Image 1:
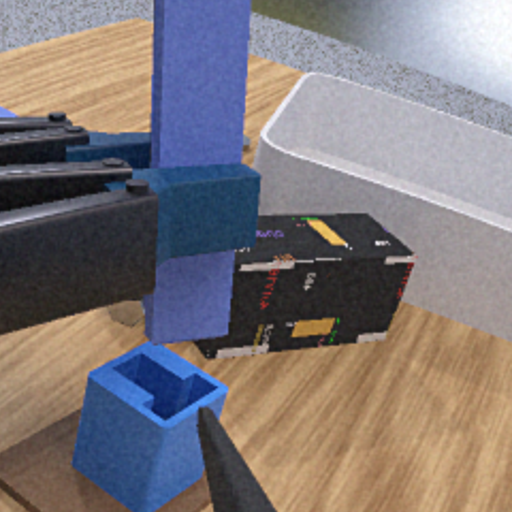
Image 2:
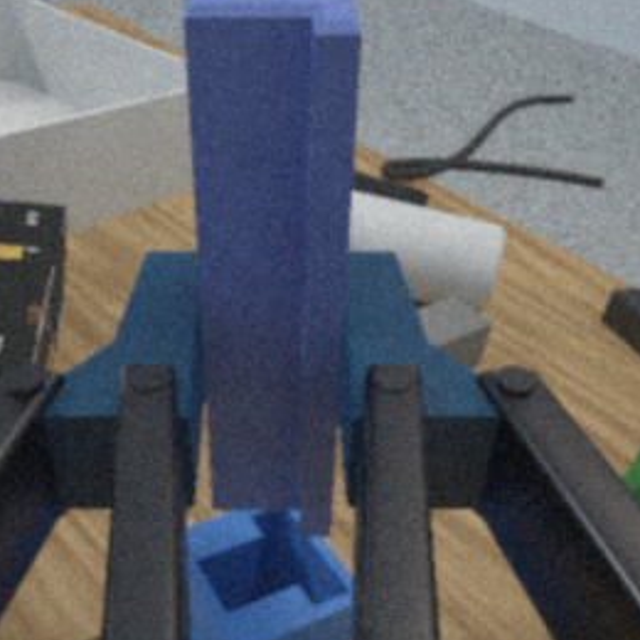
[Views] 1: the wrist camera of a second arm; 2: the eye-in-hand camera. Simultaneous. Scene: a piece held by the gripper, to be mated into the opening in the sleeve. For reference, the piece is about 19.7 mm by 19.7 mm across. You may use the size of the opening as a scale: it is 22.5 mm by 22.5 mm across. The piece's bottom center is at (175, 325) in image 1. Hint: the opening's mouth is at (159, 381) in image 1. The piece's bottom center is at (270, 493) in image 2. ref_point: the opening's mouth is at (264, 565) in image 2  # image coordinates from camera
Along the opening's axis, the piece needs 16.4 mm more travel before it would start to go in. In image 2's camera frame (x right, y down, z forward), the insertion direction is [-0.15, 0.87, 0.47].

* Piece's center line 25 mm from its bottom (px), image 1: (180, 231)
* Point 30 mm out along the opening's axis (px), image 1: (183, 282)
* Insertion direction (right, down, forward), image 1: [-0.14, 0.78, 0.61]
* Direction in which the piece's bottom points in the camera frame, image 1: [0.00, 0.86, 0.51]
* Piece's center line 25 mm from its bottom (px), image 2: (270, 388)
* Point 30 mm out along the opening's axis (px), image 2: (291, 440)
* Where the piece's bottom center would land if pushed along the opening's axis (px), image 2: (257, 558)
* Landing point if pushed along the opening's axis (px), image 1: (162, 378)

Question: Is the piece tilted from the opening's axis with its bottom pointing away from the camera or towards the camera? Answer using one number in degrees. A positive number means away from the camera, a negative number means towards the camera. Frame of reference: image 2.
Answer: 7

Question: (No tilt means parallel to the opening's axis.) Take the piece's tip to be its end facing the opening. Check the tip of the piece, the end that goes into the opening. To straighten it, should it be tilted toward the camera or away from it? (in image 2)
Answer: Toward the camera

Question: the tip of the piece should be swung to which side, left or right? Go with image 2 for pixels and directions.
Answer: left

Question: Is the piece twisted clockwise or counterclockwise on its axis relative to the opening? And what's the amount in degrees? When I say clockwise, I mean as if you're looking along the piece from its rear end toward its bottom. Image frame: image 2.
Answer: 31° clockwise

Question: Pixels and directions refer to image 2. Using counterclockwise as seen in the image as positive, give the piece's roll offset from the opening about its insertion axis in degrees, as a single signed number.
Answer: -31

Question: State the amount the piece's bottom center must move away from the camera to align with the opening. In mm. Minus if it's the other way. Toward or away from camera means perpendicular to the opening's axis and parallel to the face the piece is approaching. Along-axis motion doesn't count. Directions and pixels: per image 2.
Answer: -1.1

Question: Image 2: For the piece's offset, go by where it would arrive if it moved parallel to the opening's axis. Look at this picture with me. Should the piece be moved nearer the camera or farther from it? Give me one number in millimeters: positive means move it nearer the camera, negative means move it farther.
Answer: +1.1 mm

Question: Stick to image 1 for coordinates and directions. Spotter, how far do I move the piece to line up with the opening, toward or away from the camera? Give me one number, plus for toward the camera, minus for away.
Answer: +1.9 mm

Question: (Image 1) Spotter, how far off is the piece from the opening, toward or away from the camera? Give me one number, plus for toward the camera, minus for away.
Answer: -1.9 mm
